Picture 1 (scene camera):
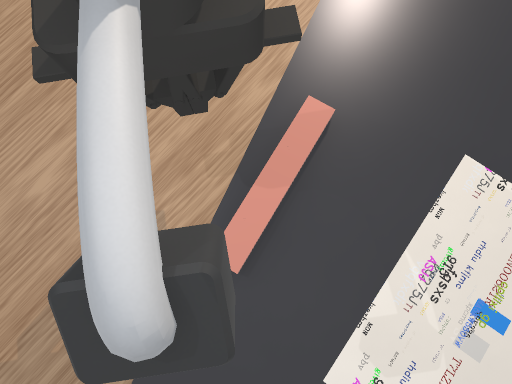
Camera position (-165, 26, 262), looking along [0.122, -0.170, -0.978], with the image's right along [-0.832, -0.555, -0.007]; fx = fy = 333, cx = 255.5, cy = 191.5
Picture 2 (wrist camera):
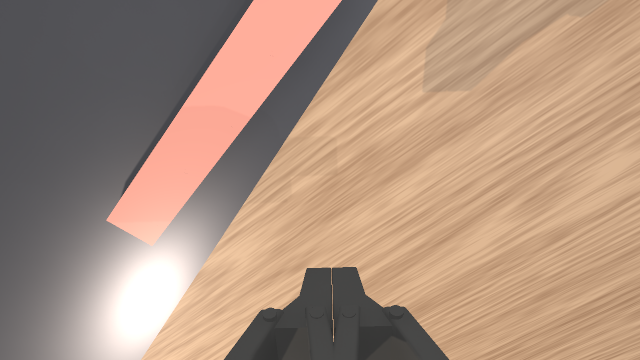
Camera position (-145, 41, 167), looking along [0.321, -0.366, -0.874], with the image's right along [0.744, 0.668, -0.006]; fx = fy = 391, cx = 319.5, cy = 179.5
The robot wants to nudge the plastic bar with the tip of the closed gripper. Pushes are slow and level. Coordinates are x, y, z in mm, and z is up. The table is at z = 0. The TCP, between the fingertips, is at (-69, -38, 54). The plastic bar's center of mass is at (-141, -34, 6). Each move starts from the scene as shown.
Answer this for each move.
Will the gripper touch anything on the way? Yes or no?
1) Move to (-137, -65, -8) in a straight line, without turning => Yes
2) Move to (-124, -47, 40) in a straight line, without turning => No
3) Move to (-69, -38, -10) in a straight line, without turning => Yes
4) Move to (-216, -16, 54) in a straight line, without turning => No
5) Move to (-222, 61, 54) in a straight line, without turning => No
